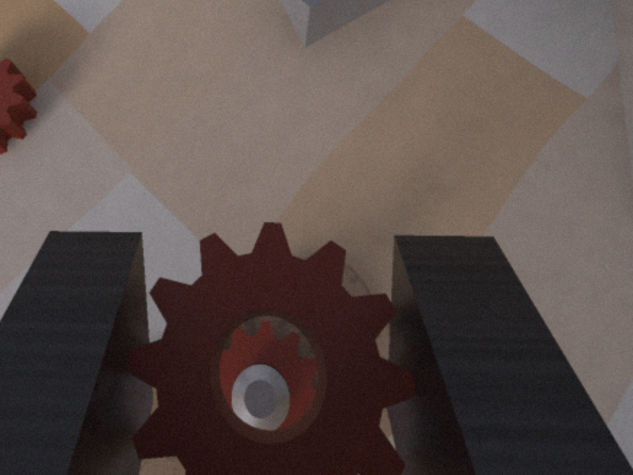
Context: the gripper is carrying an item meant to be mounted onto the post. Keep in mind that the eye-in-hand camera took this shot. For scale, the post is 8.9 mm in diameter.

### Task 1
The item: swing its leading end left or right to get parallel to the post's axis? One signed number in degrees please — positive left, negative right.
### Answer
0
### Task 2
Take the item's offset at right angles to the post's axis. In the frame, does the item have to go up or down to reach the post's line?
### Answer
It has to go down in the frame.
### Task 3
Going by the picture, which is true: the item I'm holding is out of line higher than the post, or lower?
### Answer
higher
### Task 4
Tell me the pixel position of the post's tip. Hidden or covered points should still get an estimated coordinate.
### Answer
[260, 399]
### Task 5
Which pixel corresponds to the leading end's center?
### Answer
[268, 370]
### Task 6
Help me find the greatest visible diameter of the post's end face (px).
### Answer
39 px
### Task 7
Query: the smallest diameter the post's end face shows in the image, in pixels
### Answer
32 px
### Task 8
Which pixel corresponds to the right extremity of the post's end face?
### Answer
[276, 399]
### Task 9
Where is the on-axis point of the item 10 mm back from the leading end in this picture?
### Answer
[268, 372]
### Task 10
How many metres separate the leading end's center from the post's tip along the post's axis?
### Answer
Can't tell exactly from nearly end-on: probably 0.0360 to 0.0490 m. A look from the side would help.
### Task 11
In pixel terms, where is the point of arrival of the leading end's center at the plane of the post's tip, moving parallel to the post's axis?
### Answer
[268, 366]
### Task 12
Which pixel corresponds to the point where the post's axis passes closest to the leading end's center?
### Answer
[255, 423]
